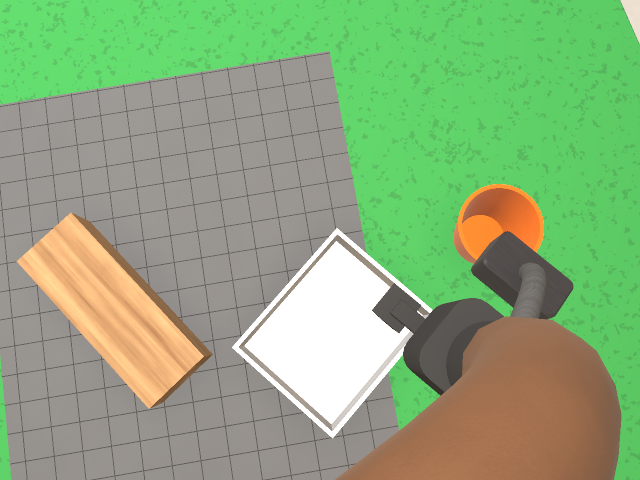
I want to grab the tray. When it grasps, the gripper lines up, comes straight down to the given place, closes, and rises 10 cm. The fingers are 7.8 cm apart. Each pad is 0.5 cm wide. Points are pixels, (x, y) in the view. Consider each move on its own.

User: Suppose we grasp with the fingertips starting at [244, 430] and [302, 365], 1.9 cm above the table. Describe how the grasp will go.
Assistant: It's held firmly, and lifts cleanly.

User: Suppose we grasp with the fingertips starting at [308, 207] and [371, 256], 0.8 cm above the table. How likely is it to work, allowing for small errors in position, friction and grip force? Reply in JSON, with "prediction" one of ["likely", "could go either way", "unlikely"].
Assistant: {"prediction": "unlikely"}

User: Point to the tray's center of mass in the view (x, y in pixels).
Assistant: [334, 330]
